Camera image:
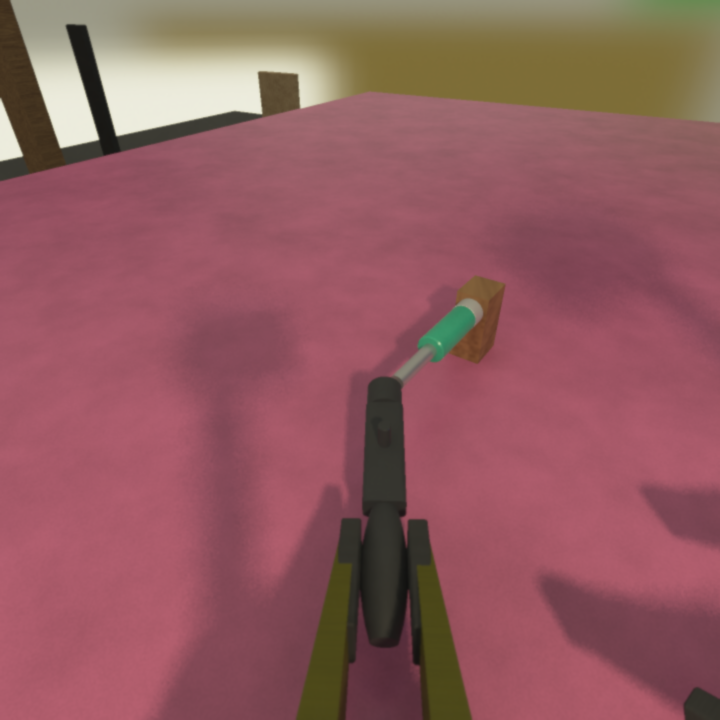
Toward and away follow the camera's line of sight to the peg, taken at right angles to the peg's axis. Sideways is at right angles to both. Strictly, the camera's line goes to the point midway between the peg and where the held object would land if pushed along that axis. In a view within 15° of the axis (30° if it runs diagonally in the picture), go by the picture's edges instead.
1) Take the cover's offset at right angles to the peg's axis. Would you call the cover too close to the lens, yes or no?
No
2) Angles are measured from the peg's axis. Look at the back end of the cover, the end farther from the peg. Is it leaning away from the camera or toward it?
Toward it
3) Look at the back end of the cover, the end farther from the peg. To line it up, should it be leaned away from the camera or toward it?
Away
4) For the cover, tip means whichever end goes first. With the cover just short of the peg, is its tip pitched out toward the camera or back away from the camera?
Back away from the camera
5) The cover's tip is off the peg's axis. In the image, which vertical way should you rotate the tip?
Down
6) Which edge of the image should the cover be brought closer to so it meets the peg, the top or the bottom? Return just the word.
bottom
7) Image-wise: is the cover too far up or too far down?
Too far up
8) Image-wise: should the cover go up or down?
Down
